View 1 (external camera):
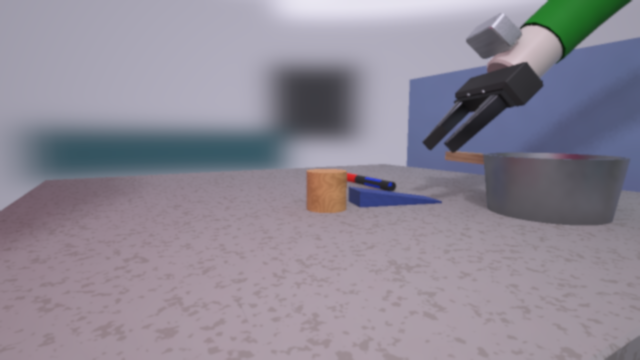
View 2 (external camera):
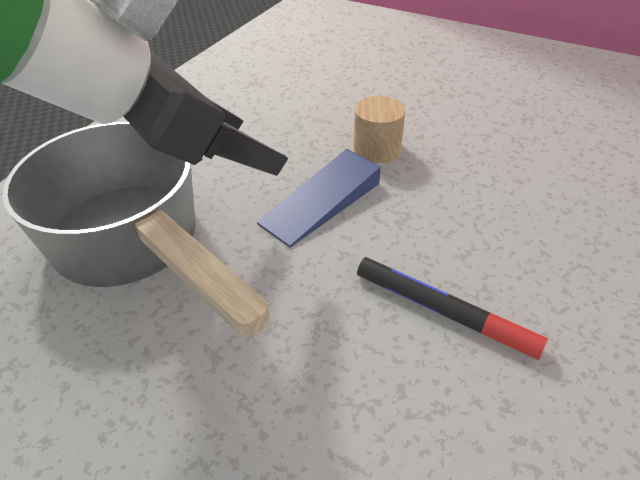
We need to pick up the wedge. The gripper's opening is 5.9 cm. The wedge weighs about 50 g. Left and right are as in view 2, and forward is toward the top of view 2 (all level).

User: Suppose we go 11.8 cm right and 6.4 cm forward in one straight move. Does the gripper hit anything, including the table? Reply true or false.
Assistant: false
